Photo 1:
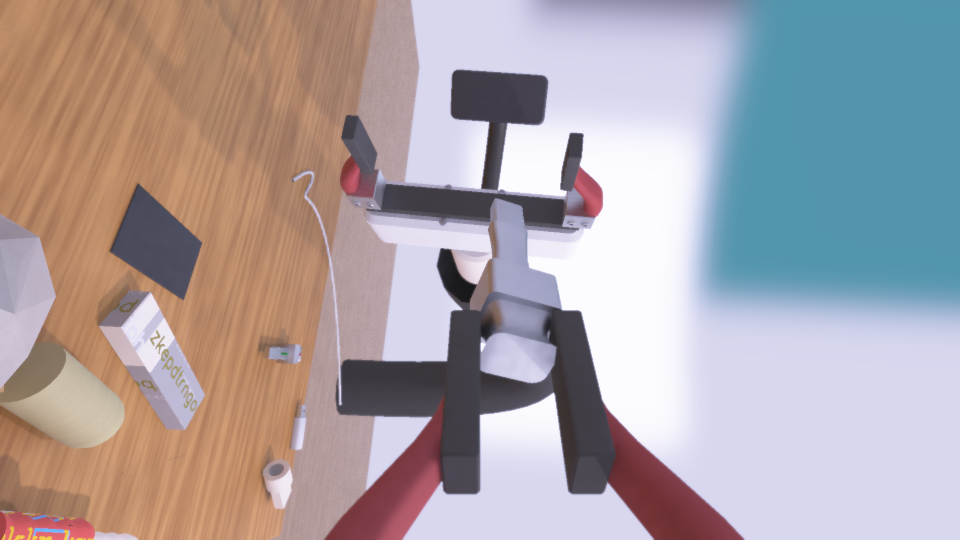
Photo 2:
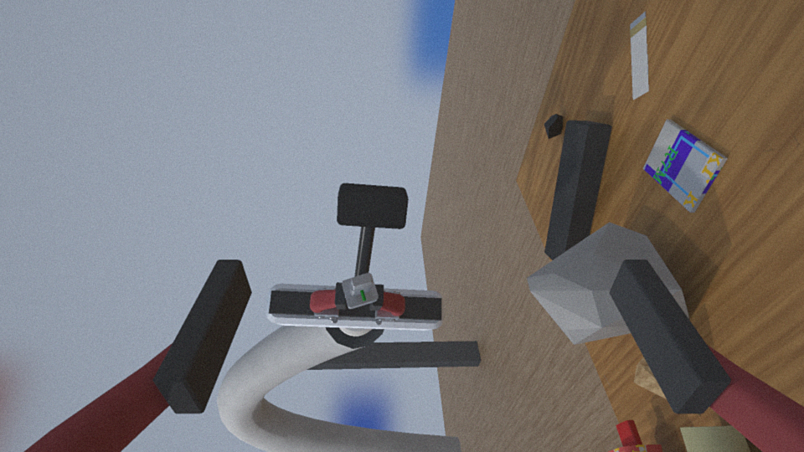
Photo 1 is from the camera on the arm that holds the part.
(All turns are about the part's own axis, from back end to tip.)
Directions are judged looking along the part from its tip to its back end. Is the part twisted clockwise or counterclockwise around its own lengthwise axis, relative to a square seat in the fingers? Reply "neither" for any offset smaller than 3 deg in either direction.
counterclockwise

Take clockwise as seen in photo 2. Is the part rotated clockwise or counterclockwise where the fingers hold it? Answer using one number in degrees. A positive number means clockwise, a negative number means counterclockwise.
-19

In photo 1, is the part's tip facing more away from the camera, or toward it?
away

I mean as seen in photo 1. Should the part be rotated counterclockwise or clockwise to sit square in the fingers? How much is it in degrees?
counterclockwise, 19 deg
